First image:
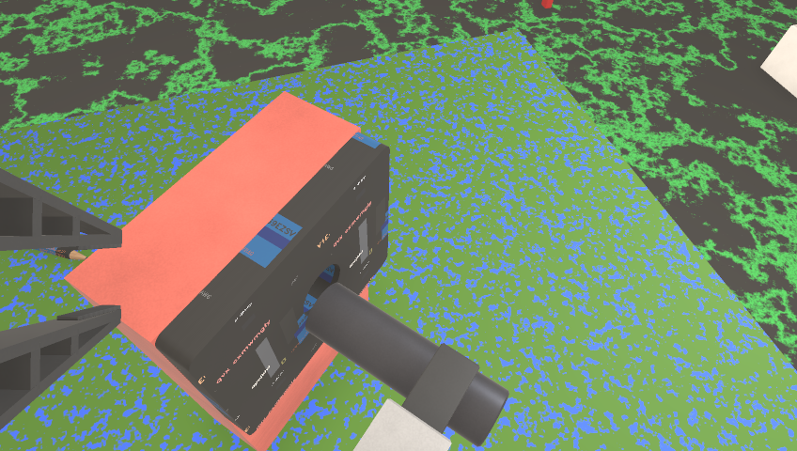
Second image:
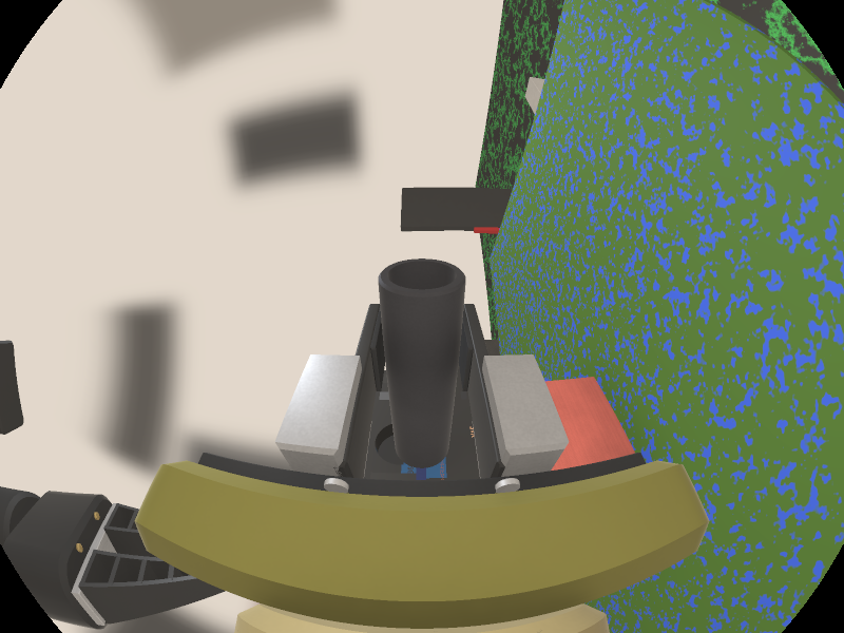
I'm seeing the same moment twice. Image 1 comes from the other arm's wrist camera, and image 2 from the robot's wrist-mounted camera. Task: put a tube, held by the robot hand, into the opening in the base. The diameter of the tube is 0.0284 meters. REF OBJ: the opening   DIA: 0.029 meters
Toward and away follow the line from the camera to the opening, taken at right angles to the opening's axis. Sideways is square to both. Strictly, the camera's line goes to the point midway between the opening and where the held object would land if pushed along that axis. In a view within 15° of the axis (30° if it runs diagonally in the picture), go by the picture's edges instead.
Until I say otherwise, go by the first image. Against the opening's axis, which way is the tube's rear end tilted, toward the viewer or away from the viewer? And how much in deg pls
Away, 1°
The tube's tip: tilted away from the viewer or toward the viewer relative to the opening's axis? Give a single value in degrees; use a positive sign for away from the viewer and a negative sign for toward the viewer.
-1
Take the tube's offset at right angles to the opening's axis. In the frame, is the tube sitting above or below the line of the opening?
Below
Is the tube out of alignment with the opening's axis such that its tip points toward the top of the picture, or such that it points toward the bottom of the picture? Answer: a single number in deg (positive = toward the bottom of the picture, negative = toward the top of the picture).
-1
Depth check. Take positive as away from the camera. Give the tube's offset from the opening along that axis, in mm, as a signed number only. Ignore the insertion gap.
+9.4
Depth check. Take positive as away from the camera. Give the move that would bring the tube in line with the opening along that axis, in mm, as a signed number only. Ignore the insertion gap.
-9.4
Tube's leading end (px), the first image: (323, 306)
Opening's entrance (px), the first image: (322, 289)
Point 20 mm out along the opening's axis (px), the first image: (355, 310)
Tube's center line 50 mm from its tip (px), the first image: (407, 361)
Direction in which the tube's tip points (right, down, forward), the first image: [-0.83, -0.48, 0.28]
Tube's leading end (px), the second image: (421, 445)
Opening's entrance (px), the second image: (401, 442)
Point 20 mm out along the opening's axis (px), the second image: (398, 419)
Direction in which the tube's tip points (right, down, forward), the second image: [0.00, 0.84, 0.54]
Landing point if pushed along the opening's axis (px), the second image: (422, 447)
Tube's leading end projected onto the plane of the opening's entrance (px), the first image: (320, 305)
